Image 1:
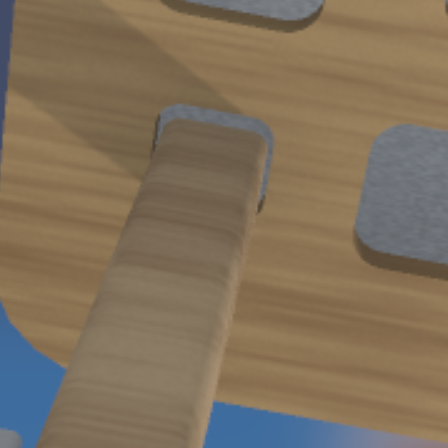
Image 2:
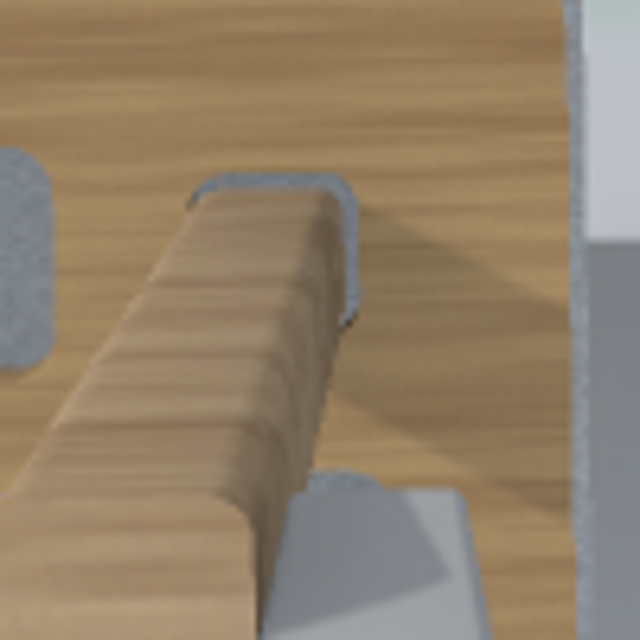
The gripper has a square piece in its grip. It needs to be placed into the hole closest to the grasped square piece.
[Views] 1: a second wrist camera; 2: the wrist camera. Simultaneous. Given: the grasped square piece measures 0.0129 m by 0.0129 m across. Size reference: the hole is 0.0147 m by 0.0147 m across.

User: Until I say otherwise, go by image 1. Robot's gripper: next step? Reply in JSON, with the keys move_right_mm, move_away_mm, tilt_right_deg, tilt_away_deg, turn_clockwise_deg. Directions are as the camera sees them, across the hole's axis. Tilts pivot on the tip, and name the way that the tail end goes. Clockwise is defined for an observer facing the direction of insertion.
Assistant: {"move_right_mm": -0.3, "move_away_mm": 0.1, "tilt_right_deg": 0, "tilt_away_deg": 0, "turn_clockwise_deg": 0}
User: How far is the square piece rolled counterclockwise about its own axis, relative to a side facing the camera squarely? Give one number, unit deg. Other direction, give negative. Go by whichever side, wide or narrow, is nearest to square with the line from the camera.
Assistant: 7
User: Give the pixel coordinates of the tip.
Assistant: (210, 171)
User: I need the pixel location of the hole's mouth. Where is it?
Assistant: (210, 163)
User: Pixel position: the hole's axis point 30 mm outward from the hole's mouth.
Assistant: (165, 306)
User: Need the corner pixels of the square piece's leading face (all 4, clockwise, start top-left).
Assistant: (164, 114), (270, 134), (254, 226), (151, 207)
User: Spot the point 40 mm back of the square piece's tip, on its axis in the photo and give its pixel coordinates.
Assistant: (145, 381)
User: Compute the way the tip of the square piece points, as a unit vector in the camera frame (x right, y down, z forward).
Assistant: [0.05, -0.37, 0.93]
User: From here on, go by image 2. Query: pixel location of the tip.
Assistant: (269, 263)
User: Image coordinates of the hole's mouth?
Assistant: (274, 256)
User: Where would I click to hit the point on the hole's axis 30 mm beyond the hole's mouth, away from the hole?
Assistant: (235, 354)
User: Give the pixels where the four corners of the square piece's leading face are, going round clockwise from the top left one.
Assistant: (191, 190), (342, 187), (345, 335), (195, 339)
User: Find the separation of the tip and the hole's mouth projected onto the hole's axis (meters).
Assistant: 0.0020 m
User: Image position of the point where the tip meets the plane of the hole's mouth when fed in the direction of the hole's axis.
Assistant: (271, 257)
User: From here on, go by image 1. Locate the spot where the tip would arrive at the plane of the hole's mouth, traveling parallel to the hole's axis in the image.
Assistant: (212, 163)
